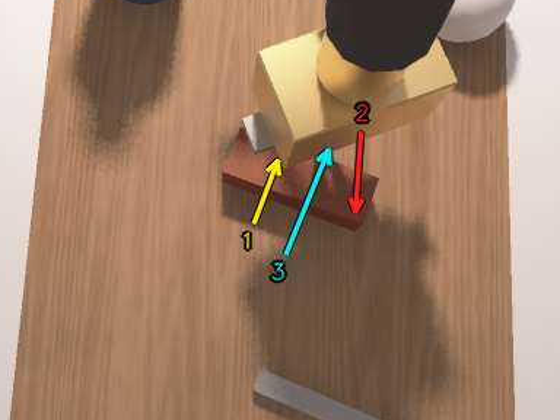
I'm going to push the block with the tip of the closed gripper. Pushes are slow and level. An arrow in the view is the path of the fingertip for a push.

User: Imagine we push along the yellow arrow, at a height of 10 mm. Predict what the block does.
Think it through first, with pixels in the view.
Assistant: The push goes from [254, 222] to [277, 161].
In the view, it goes mostly up.
The center of mass is at [298, 180].
The push's line passes left of the center of mass.
Pushing up, left of the center of mass, turns it clockwise.
Answer: It slides, and turns clockwise by about 30° (seen from above).
